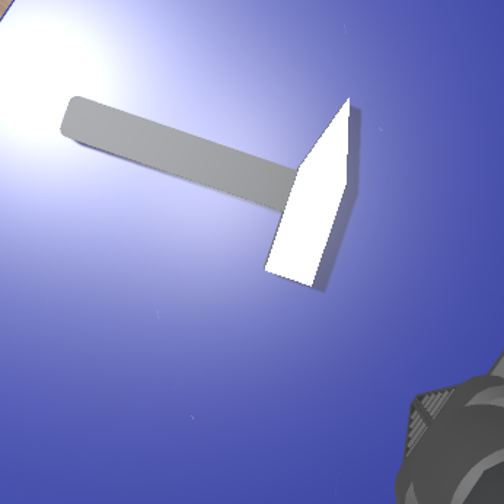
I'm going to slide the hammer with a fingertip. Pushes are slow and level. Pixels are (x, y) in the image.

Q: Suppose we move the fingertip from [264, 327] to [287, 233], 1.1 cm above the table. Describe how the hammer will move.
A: It slides along with almost no turn.
